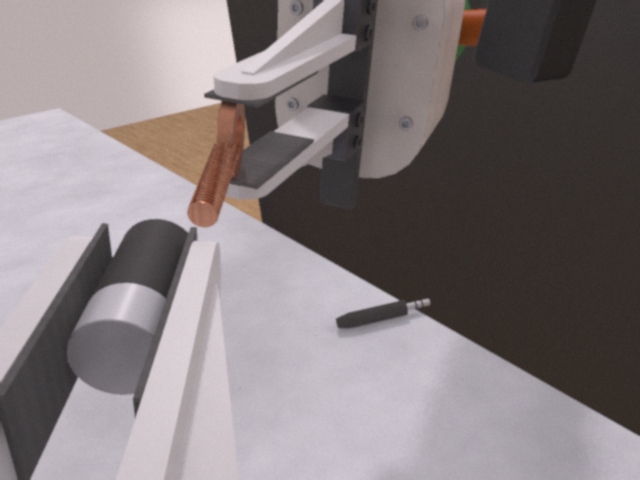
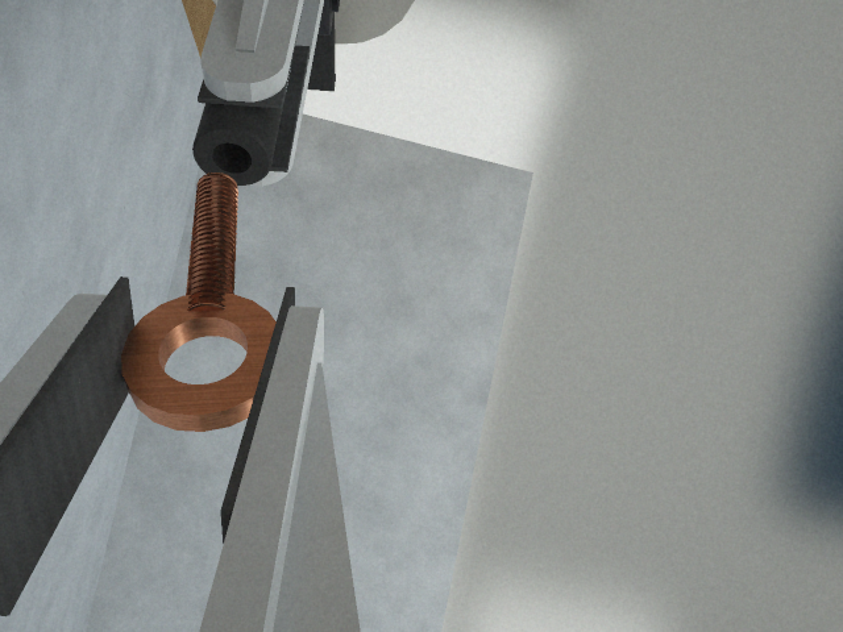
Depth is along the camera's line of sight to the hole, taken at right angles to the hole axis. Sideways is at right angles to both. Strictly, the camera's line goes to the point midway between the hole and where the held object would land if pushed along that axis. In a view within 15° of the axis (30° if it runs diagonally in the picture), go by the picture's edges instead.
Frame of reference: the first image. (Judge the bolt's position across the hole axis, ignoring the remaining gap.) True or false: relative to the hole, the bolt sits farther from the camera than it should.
False

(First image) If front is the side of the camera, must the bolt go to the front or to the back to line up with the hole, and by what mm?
To the back, 2 mm.

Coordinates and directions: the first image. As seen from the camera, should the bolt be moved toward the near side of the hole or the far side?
far

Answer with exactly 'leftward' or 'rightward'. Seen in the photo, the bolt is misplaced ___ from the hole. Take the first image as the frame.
rightward

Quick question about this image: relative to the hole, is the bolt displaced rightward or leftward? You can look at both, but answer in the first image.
It's displaced rightward.

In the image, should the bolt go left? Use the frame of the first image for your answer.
Yes

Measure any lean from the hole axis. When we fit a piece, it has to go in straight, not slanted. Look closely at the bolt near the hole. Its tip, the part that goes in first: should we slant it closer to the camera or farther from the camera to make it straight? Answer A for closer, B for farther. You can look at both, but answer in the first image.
A

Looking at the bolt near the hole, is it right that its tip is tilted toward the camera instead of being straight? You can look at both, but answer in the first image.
No

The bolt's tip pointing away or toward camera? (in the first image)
away
